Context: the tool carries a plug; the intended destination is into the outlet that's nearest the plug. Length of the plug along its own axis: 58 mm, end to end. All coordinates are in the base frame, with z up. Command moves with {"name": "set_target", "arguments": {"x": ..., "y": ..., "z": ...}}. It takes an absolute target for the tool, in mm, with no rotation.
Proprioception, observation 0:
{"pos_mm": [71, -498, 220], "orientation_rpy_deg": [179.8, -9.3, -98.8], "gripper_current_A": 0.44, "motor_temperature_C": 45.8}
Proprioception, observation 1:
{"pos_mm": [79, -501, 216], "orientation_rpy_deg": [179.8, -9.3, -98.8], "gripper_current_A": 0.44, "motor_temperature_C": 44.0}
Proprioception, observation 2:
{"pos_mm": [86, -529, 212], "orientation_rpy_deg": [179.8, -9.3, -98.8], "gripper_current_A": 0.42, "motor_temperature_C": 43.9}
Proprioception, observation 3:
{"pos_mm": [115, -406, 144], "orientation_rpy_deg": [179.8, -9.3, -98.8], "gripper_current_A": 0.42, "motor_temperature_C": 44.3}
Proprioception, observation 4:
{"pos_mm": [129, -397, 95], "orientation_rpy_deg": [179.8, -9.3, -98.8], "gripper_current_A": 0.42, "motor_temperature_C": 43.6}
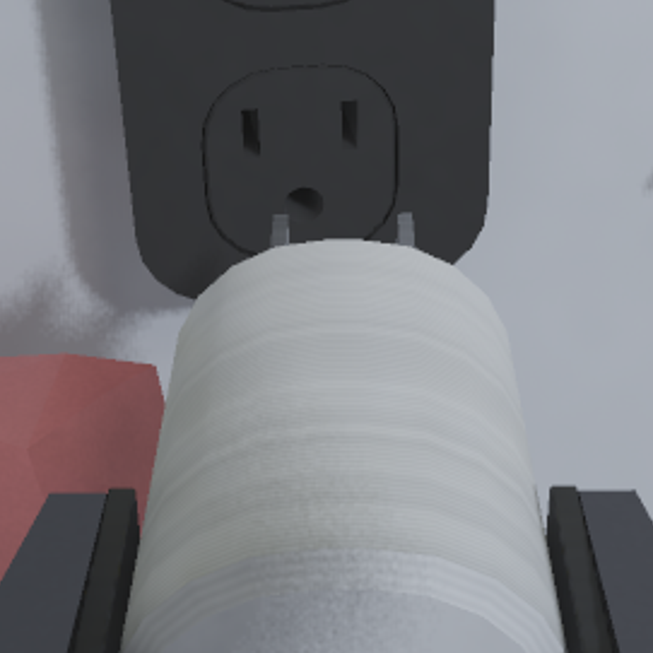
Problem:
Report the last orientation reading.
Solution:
[179.8, -9.3, -98.8]
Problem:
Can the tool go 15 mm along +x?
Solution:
{"name": "set_target", "arguments": {"x": 144, "y": -397, "z": 95}}
